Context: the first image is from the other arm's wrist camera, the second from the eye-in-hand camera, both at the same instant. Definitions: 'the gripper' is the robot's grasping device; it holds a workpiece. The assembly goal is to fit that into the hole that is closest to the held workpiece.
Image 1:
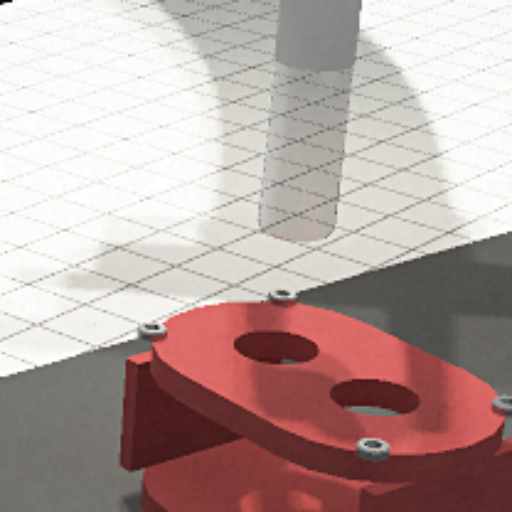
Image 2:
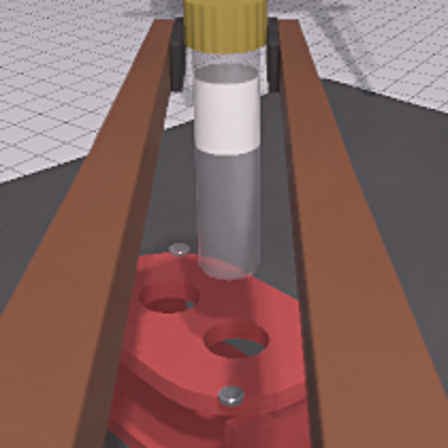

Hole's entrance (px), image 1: (276, 347)
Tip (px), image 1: (295, 229)
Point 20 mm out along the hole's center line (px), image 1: (288, 228)
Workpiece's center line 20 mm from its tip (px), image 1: (309, 105)
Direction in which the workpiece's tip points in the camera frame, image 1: [-0.04, 0.89, 0.46]
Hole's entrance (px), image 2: (236, 339)
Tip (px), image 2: (229, 265)
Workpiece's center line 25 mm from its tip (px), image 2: (227, 151)
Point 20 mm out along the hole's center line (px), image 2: (235, 259)
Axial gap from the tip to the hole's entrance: 19.4 mm
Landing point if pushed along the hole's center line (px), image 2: (230, 343)
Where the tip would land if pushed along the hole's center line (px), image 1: (283, 343)

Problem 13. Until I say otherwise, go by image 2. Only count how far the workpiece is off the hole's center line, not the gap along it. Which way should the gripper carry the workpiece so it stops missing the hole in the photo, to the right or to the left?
It should carry it to the right.

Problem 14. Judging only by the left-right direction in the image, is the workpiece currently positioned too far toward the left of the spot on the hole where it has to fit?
Yes

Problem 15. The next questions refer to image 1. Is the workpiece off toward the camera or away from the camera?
away from the camera

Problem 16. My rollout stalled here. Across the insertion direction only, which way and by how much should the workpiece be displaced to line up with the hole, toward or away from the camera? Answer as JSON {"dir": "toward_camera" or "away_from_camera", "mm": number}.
{"dir": "toward_camera", "mm": 1.7}
